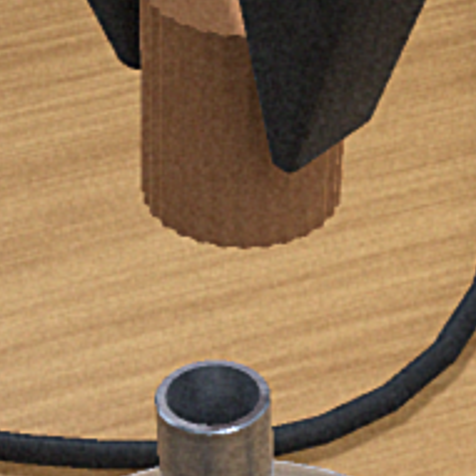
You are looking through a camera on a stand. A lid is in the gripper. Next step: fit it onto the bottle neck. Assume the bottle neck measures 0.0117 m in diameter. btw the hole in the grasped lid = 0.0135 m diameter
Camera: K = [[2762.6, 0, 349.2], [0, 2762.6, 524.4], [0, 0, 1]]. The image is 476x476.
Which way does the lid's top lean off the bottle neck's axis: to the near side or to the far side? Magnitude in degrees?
0 deg
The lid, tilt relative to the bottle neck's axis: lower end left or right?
Left
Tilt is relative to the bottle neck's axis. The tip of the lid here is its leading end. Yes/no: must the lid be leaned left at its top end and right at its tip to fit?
yes
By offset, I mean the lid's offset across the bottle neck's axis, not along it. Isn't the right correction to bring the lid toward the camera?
Yes
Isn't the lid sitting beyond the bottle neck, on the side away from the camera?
Yes
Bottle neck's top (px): (212, 394)
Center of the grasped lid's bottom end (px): (241, 189)
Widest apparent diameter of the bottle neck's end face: 116 px
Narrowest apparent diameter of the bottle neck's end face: 73 px
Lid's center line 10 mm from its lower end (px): (243, 102)
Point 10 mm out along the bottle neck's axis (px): (207, 316)
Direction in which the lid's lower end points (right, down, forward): [-0.04, 0.75, 0.66]
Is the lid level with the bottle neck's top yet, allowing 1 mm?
No
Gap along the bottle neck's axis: 21.2 mm
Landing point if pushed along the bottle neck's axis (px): (249, 361)
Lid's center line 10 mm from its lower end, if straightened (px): (237, 102)
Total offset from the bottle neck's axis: 6.5 mm
